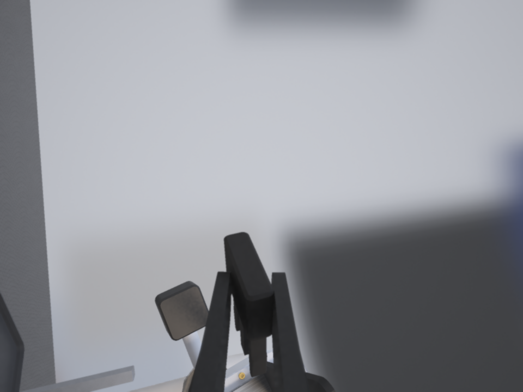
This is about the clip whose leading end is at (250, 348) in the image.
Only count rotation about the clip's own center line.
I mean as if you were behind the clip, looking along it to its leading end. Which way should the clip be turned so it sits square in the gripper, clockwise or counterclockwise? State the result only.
Clockwise
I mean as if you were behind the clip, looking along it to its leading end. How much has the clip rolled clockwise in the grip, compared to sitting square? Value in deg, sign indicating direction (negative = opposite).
-18
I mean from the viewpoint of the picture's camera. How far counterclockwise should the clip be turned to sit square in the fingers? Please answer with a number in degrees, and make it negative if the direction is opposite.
-18
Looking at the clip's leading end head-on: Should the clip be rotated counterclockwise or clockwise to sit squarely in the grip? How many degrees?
Counterclockwise, 18 degrees
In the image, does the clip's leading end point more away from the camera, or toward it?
Away
